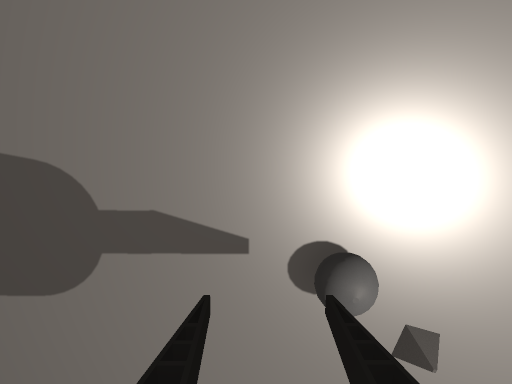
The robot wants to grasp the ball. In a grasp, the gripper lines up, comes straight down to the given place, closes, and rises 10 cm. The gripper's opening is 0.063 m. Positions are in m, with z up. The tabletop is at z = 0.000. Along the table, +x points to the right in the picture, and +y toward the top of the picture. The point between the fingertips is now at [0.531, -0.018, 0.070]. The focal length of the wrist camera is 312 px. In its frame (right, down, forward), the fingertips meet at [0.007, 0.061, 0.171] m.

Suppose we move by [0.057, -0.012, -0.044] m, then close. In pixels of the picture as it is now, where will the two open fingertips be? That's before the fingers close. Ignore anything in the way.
[301, 282] and [391, 282]

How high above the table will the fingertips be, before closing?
0.026 m

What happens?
It's held firmly, and lifts cleanly.

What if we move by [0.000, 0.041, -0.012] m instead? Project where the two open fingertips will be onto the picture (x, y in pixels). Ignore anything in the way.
[210, 225] and [323, 226]

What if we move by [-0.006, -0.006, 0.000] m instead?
[200, 314] and [314, 314]

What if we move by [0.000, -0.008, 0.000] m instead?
[210, 316] and [324, 316]

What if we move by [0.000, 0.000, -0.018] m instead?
[214, 287] and [318, 287]
